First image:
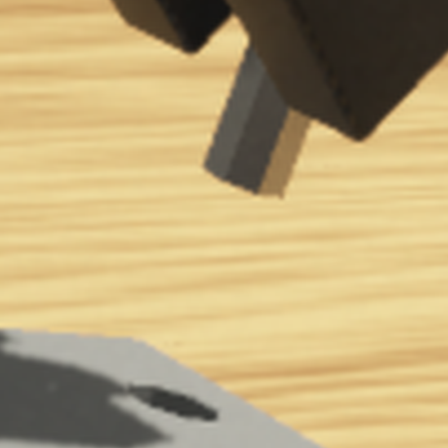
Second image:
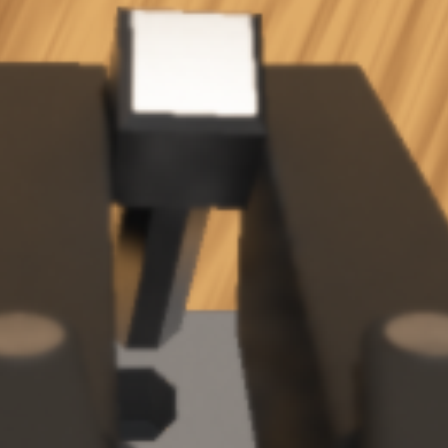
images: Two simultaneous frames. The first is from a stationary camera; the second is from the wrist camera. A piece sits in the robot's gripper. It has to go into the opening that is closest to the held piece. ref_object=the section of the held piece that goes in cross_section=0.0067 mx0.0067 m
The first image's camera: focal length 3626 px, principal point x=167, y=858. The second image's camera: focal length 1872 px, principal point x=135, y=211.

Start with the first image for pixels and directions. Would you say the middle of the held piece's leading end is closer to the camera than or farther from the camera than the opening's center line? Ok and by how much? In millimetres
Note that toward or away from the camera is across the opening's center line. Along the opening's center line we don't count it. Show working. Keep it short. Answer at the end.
The first image: tip at x=243, y=179, opening at x=171, y=400
The second image: tip at x=140, y=314, opening at x=135, y=403
Let g be the gap along the axis, d the offset away from the first image's camera, and s the offset to the right in the first image
s ≈ 0.1 mm
In the first image it looks 17.9 mm out along the axis: 0.97 g + 0.24 d = 17.9
In the second image it looks 0.0 mm across the axis (right is positive): -0.75 d + 0.66 s = 0.0
Solving: g = 18.4 mm, d = 0.1 mm
=> farther, 0.1 mm

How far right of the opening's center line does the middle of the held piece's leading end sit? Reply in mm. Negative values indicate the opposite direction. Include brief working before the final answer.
Tip at x=243, y=179, opening at x=171, y=400
Gap along the axis ≈ 18.4 mm
Pushed straight in, it lands at x=172, y=400
Its miss has a component of 0.8 px right
Scale that way ≈ 12.61 px/mm
Offset = 0.8 / 12.61 = 0.1 mm
=> 0.1
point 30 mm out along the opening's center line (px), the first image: x=288, y=35
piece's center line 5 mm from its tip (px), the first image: x=265, y=119
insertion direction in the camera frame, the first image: [-0.30, 0.89, 0.36]
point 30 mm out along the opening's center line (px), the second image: x=144, y=251
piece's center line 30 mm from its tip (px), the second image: x=179, y=126
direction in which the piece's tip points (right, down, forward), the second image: [-0.09, 0.50, 0.86]
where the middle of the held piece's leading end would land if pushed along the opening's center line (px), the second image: x=135, y=402

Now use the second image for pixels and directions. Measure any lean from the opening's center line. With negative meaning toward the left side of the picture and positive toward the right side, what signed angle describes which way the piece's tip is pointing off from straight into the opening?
-4°

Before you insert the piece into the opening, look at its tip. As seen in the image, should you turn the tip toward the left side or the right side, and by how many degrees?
The right side, 4 degrees
